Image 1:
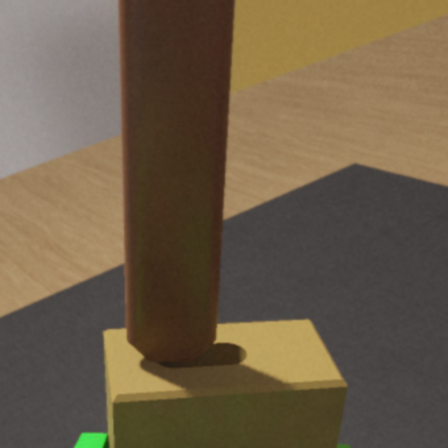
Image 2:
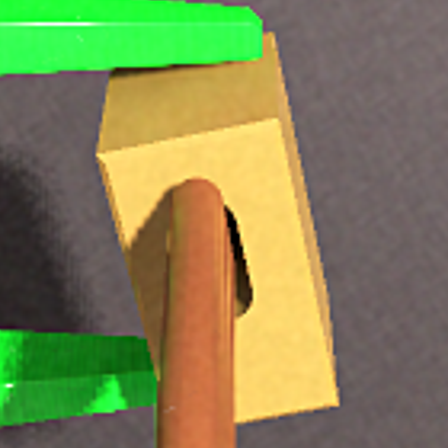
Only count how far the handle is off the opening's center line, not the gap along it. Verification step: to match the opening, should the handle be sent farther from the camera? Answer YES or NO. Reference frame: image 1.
YES
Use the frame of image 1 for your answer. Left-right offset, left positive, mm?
6 mm
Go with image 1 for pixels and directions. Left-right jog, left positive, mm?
-6 mm
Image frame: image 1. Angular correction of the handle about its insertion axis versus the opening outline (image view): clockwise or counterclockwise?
counterclockwise
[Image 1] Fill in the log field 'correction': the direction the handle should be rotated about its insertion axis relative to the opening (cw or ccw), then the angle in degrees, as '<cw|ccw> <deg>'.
ccw 3
